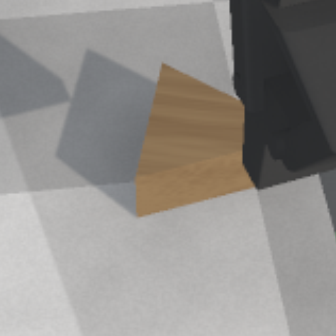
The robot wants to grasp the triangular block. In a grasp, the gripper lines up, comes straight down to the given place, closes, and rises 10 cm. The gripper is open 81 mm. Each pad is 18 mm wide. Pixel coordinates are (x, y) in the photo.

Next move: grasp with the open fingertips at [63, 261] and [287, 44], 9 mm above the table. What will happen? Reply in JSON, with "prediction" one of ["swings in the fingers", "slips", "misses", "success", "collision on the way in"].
{"prediction": "success"}
